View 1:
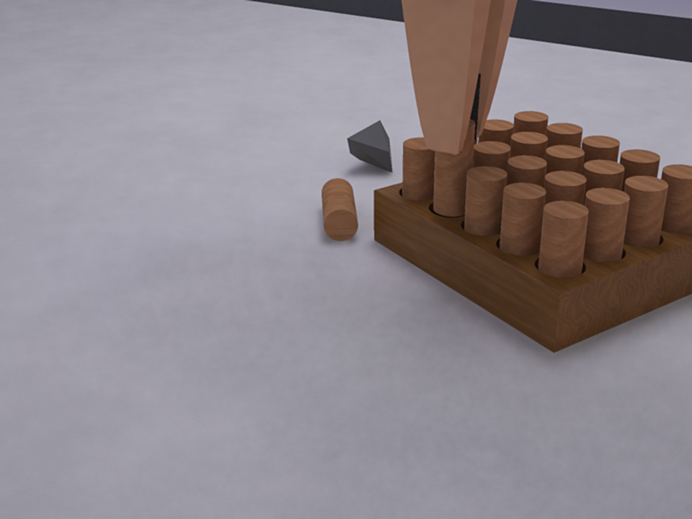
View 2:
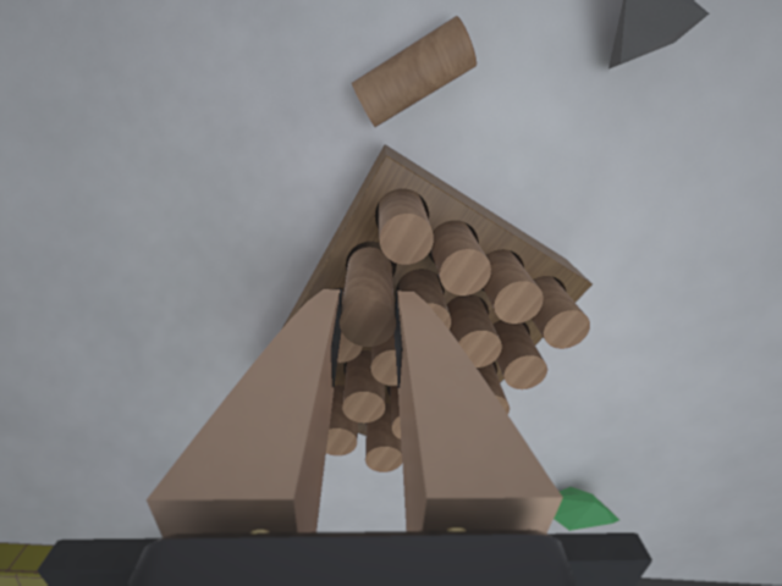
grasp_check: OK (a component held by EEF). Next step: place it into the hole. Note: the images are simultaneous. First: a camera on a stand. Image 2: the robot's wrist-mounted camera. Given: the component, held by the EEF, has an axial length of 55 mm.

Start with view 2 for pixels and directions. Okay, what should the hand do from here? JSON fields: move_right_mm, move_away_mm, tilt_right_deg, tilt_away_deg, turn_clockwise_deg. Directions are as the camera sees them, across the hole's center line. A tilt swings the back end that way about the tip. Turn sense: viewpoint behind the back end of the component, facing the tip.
{"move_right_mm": 0.7, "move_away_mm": -1.2, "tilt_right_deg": 0, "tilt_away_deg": 0, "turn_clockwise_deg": 0}
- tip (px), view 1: [452, 208]
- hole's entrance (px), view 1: [450, 208]
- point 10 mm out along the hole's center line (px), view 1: [451, 193]
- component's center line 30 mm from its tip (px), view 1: [453, 162]
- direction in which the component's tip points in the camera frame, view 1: [0.02, 0.89, 0.46]
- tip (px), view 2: [369, 267]
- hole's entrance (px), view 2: [371, 265]
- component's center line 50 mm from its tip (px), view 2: [368, 317]
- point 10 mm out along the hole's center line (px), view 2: [371, 273]
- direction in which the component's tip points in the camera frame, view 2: [-0.04, -0.48, 0.88]
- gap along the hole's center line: 0 mm
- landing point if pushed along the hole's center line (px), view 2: [369, 267]
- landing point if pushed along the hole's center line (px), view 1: [452, 209]
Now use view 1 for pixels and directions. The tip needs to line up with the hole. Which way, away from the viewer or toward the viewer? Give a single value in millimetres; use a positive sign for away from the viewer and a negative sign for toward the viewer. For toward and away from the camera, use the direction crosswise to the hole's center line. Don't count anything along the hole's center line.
+1
